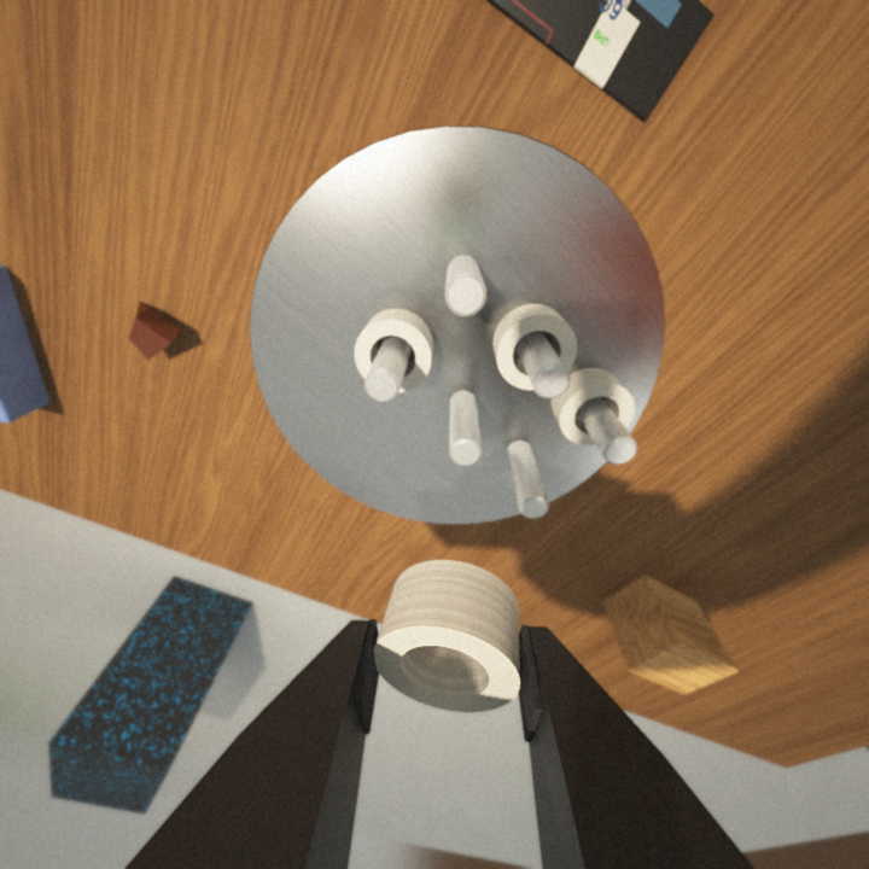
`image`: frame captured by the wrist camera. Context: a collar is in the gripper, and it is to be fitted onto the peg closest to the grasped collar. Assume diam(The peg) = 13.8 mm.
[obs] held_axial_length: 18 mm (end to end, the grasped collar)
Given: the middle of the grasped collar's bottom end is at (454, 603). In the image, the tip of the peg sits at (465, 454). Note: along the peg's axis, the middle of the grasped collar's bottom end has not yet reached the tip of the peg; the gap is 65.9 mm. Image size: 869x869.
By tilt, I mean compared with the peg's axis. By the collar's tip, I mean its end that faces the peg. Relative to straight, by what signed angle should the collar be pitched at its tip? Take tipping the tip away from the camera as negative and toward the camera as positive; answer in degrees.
+3°
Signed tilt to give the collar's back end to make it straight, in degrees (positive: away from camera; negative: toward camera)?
+3°
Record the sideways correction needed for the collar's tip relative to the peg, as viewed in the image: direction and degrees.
Left, 8°
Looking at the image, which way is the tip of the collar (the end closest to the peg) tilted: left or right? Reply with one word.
right
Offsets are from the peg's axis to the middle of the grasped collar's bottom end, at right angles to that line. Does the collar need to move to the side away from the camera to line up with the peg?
No
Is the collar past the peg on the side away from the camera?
Yes
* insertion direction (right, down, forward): [0.04, -0.54, 0.84]
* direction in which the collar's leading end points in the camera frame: [0.18, -0.49, 0.85]
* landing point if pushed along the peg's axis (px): (454, 460)
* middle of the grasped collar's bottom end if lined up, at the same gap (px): (472, 596)
